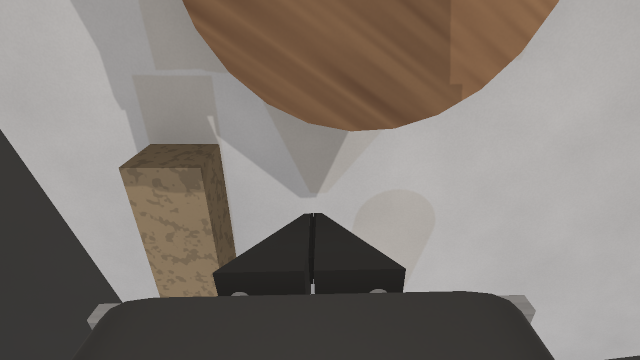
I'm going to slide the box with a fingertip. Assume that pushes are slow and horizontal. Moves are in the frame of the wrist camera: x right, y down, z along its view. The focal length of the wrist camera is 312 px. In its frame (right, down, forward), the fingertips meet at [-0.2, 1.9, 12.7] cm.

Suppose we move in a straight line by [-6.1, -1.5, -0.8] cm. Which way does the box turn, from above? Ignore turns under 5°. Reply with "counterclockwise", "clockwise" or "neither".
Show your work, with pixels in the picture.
The push goes from [313, 225] to [154, 190].
In the picture, it goes mostly left.
The center of mass is at [189, 224].
The push's line passes above the center of mass.
Pushing left, above the center of mass, turns it counterclockwise.
Answer: counterclockwise

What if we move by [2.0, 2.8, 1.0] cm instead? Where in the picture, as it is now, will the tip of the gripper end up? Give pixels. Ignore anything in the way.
[360, 284]

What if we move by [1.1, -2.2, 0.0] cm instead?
[341, 171]
